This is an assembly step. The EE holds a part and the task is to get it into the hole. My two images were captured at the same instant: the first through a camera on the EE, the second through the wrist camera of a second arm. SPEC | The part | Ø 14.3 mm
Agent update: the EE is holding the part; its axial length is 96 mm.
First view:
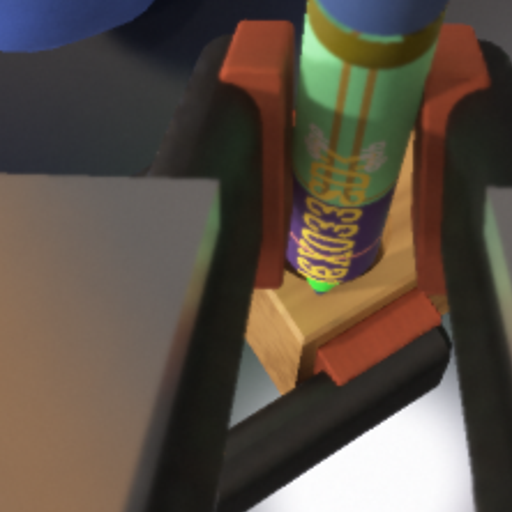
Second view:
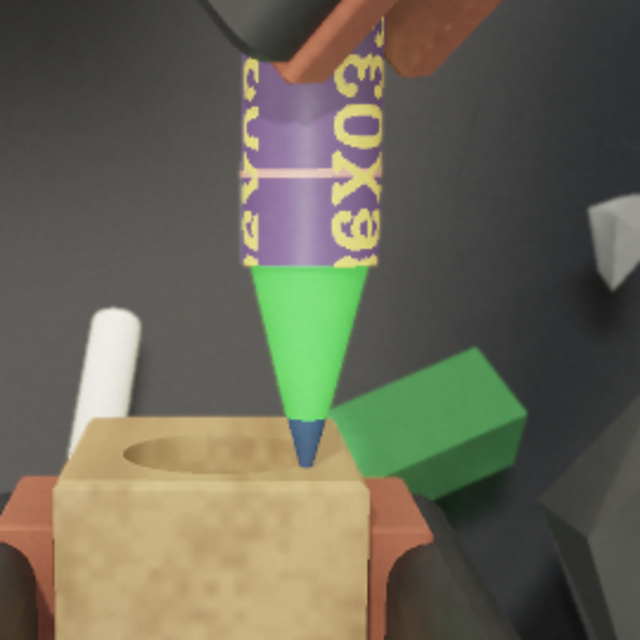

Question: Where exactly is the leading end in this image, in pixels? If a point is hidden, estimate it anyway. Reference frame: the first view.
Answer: [319, 291]

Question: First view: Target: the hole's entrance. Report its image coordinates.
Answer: [326, 222]

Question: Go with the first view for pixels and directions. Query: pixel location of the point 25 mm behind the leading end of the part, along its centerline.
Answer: [332, 227]

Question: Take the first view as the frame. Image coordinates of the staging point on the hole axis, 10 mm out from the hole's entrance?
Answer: [331, 196]

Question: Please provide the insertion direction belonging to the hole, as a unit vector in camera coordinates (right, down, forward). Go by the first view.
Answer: [-0.05, 0.55, 0.84]

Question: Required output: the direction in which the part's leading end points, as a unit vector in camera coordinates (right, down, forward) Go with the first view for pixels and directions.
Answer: [-0.05, 0.55, 0.84]

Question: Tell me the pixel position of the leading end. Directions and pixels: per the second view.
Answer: [306, 466]

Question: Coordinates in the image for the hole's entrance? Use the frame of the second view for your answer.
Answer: [217, 452]

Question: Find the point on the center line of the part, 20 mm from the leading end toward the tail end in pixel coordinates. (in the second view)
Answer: [309, 279]

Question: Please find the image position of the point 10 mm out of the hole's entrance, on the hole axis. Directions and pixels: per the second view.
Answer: [218, 365]

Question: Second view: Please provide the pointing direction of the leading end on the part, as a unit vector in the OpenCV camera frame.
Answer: [0.01, 0.98, 0.19]

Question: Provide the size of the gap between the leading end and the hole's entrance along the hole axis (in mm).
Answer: 0.2

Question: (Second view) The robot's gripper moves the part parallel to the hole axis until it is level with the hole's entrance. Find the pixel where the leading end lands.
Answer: [306, 467]

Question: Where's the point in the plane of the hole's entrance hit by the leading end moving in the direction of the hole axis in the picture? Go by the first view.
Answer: [319, 291]

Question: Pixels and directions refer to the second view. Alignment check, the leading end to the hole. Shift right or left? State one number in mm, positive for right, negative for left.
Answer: -9.7

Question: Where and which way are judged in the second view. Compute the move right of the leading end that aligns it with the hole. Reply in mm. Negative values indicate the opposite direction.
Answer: -9.7

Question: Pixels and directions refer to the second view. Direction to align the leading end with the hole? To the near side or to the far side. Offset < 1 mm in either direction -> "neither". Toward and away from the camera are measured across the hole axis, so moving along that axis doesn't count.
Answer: Far side

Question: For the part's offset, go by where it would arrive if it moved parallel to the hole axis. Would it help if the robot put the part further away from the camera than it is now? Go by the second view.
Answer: Yes

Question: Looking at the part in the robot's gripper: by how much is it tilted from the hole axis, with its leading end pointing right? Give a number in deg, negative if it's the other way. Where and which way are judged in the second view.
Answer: 0.0
